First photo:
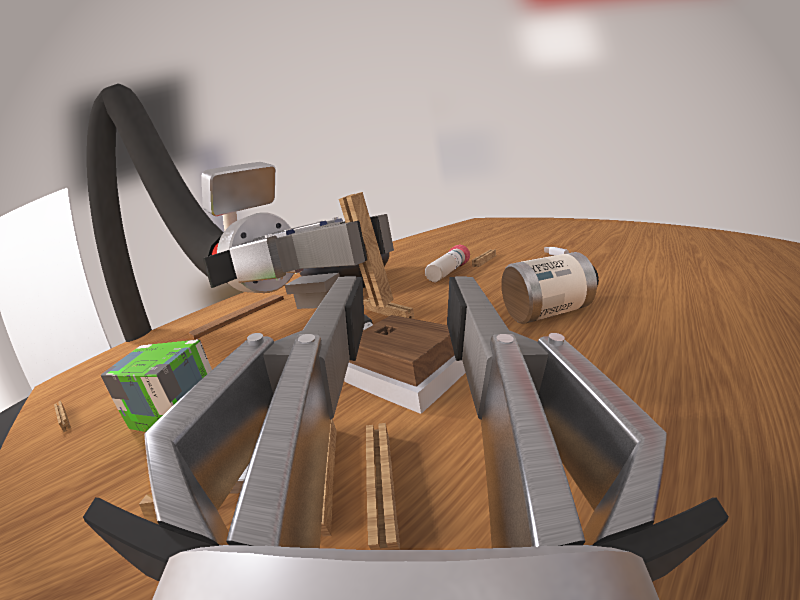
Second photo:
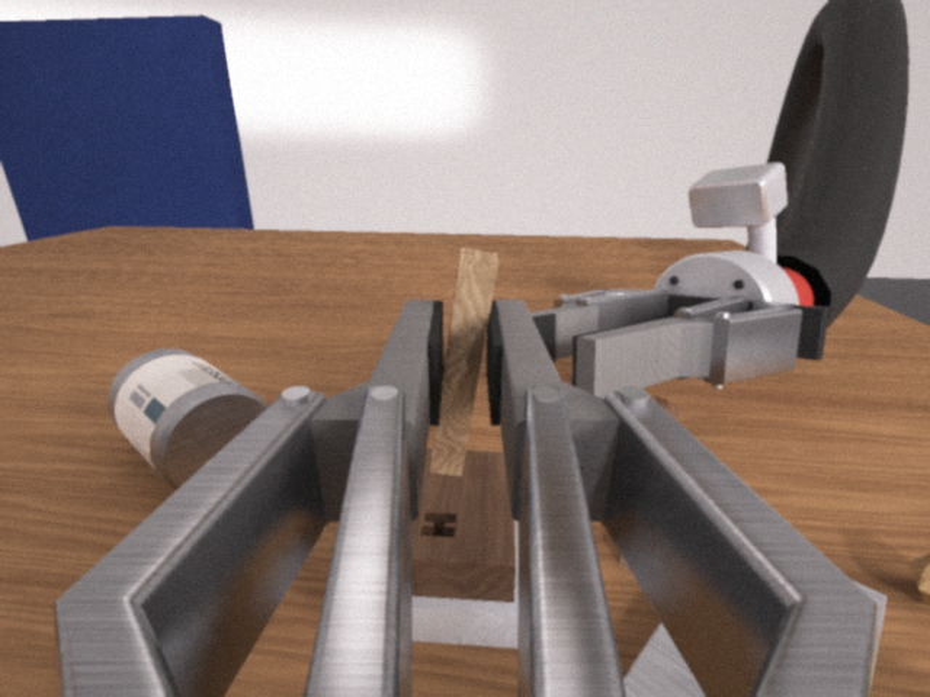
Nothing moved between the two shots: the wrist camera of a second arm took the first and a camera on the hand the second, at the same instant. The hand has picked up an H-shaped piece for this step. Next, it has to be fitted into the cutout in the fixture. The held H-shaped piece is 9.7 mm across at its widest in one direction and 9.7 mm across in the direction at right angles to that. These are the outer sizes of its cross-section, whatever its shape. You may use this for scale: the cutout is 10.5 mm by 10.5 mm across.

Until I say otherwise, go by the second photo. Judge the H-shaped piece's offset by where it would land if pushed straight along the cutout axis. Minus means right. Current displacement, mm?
-2.7 mm

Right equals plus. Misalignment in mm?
2.7 mm

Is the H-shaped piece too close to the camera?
No.

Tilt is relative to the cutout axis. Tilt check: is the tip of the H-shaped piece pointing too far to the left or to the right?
left

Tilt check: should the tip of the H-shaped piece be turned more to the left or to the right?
right
